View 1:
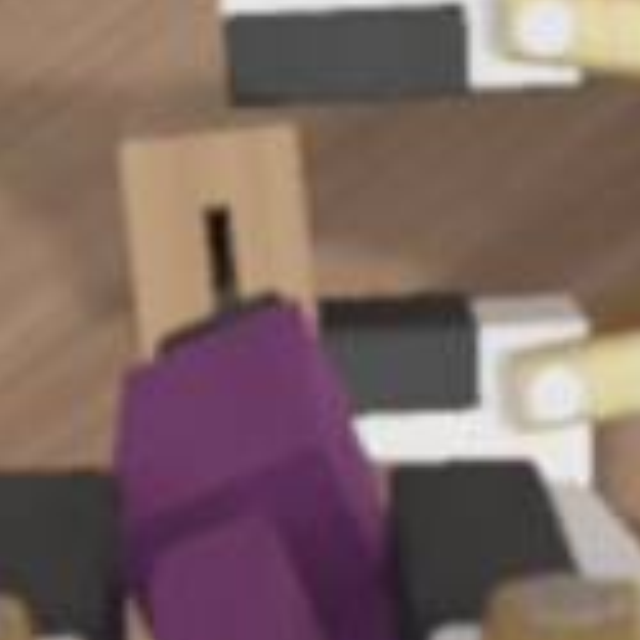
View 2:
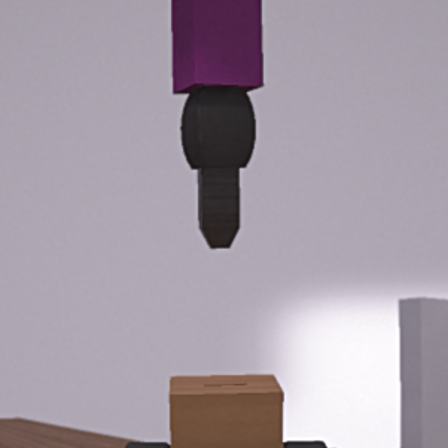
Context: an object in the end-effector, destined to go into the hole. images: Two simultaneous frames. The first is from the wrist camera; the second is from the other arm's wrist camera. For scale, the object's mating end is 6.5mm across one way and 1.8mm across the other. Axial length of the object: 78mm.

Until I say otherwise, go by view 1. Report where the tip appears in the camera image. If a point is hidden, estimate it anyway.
(244, 320)
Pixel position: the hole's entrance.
(219, 250)
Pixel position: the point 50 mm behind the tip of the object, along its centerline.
(256, 549)
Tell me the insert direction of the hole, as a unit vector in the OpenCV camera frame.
[0.02, -0.15, 0.99]
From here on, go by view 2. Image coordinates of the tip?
(219, 248)
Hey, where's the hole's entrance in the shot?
(224, 383)
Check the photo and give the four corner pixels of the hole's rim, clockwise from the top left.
(203, 382), (243, 382), (244, 384), (204, 385)
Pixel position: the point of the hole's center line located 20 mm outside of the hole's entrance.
(223, 263)
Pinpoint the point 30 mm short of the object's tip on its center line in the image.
(216, 62)
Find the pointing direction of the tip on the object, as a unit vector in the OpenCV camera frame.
[0.02, 0.98, 0.19]
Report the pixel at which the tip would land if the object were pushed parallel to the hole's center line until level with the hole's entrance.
(221, 386)
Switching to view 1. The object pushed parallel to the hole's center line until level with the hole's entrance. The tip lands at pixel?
(243, 254)
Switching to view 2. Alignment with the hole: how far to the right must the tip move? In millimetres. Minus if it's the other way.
0.5
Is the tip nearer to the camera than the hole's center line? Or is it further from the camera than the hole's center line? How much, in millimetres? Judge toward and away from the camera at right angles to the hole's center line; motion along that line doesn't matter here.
nearer, 1.8 mm
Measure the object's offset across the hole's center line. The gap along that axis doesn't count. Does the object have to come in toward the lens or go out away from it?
out
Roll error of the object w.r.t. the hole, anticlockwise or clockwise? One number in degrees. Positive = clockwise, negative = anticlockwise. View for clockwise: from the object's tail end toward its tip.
-18
